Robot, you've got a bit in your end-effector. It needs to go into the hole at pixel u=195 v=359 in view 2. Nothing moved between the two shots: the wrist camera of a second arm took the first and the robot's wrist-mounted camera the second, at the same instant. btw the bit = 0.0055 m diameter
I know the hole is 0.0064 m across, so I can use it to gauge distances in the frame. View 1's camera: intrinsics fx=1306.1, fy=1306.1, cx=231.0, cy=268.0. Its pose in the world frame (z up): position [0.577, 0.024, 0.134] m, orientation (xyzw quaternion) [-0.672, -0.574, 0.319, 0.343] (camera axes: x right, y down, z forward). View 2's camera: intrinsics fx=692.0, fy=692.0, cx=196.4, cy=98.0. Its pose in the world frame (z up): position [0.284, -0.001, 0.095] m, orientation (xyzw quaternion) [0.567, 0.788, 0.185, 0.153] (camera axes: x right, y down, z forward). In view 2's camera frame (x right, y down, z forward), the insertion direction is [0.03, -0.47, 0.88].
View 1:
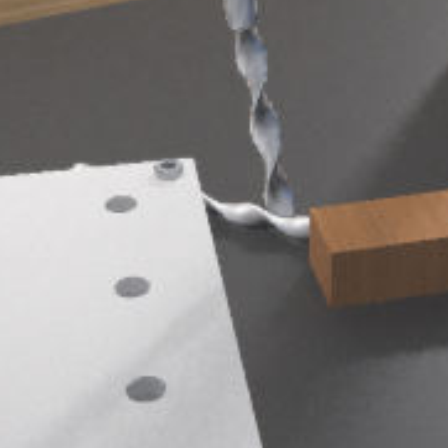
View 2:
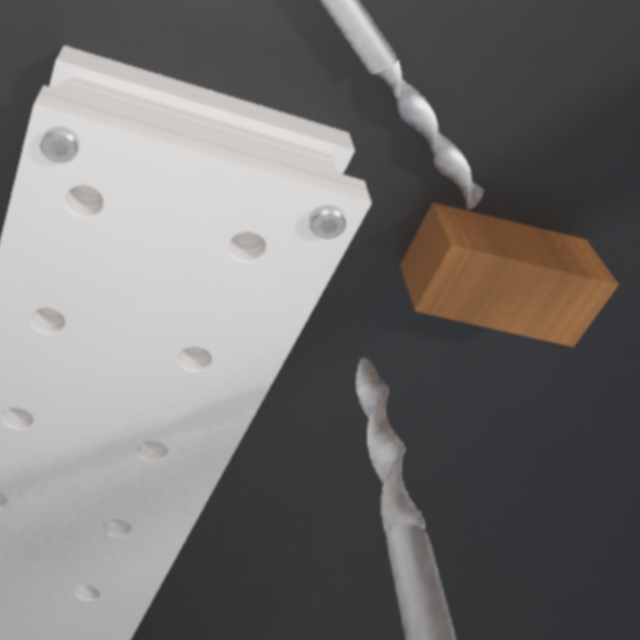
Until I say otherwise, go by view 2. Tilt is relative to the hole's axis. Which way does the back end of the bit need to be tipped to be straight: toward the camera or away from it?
The back end needs to be tipped away from the camera.
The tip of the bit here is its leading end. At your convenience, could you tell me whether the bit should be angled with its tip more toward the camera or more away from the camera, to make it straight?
Toward
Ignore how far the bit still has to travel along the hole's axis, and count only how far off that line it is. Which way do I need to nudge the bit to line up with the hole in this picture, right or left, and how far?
Left, 31.9 mm
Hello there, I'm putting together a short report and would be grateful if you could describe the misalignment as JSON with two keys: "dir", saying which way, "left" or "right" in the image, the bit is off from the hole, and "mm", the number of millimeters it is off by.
{"dir": "right", "mm": 31.9}
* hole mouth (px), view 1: [132, 286]
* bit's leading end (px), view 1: [282, 213]
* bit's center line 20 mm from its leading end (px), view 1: [261, 112]
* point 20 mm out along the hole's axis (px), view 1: [123, 190]
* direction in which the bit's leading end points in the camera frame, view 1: [0.20, 0.90, 0.39]
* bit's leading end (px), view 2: [368, 370]
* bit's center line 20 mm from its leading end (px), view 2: [386, 450]
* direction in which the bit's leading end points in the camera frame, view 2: [0.10, -0.24, 0.97]
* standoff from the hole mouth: 4.1 mm
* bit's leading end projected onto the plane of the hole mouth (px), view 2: [364, 352]
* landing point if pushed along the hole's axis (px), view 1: [282, 232]
